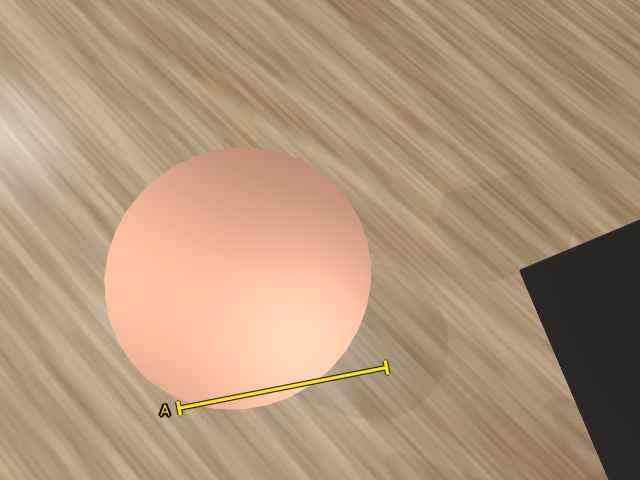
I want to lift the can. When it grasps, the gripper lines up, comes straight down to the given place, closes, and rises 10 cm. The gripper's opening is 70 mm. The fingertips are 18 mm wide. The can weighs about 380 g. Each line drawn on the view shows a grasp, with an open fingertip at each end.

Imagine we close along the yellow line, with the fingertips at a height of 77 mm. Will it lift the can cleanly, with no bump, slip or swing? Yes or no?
No
